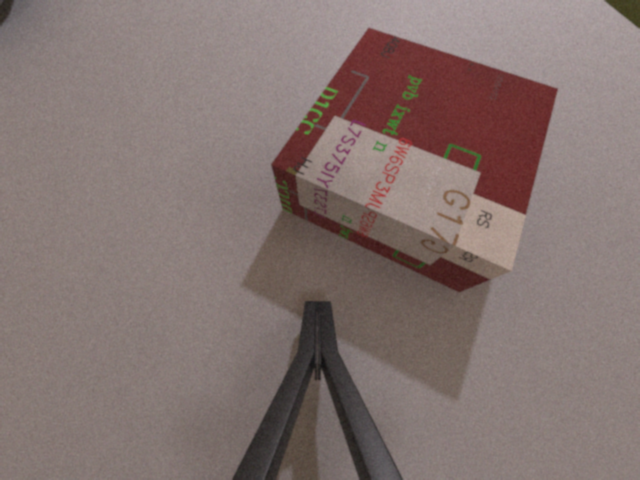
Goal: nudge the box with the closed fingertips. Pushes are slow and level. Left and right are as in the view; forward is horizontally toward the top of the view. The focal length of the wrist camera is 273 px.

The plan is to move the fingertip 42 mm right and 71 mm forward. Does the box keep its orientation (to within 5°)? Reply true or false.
true

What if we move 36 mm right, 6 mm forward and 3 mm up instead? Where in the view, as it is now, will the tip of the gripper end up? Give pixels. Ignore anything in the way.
(386, 295)
